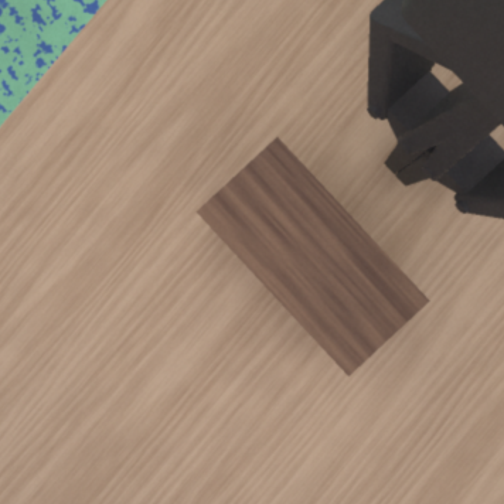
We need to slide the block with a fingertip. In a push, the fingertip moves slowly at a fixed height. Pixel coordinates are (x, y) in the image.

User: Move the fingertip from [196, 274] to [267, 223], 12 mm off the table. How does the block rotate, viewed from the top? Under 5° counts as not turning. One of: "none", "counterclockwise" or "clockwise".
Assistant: clockwise
